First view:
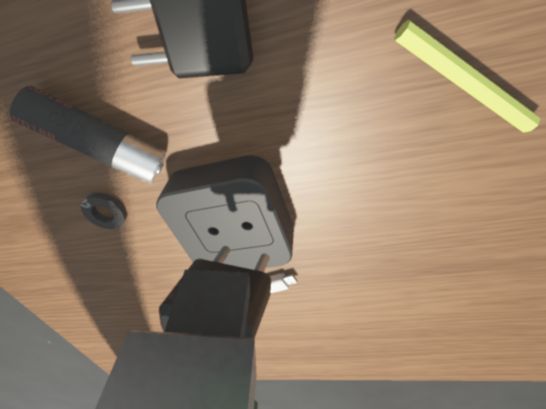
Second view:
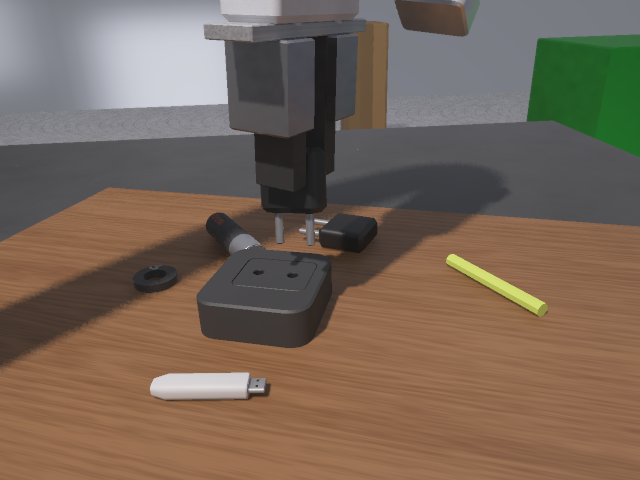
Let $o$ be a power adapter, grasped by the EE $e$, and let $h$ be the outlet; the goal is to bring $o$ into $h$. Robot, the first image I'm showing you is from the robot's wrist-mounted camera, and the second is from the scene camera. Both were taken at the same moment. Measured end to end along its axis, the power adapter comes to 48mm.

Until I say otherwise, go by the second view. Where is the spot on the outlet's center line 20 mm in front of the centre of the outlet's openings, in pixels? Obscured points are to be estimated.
x=272, y=239

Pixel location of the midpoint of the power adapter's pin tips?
x=295, y=244

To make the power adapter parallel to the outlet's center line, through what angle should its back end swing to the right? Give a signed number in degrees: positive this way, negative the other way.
-1

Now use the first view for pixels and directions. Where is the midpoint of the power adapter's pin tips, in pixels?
x=245, y=252

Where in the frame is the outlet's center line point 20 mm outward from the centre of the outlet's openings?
x=221, y=258

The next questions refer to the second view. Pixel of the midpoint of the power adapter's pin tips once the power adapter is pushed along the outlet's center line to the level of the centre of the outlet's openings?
x=297, y=275

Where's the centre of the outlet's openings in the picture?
x=275, y=273

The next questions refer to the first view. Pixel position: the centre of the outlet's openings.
x=230, y=228

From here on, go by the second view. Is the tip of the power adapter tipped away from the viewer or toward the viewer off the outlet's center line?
toward

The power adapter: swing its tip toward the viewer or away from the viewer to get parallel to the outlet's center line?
away

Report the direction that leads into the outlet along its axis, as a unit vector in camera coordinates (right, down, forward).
[0.03, 0.91, 0.42]

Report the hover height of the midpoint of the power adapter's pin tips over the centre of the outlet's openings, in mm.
18.1 mm

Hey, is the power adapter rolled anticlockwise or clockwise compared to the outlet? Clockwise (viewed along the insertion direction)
clockwise

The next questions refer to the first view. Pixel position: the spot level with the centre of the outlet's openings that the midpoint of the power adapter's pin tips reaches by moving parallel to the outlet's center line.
x=251, y=225

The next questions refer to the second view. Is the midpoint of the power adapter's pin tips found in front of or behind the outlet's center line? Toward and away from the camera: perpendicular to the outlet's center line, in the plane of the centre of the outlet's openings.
in front

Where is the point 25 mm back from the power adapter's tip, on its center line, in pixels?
x=293, y=195

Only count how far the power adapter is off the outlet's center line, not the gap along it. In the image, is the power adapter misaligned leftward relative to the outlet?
No

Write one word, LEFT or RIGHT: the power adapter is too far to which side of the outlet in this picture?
RIGHT

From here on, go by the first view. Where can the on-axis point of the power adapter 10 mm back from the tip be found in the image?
x=238, y=265

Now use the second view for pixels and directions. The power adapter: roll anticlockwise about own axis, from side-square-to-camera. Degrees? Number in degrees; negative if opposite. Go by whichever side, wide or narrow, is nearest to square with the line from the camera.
-35

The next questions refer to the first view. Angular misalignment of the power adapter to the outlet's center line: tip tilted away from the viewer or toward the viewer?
away

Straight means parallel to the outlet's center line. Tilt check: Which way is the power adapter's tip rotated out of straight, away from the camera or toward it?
The tip is rotated 12° away from the camera.

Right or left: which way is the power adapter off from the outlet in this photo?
It's off to the right.

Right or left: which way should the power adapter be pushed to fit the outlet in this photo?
It should be pushed to the left.
